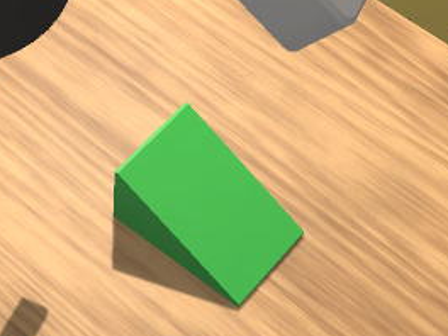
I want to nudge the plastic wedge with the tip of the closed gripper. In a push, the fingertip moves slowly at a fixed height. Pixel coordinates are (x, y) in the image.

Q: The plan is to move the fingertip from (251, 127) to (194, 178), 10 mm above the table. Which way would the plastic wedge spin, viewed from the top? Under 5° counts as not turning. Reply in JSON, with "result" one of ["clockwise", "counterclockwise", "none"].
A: {"result": "counterclockwise"}
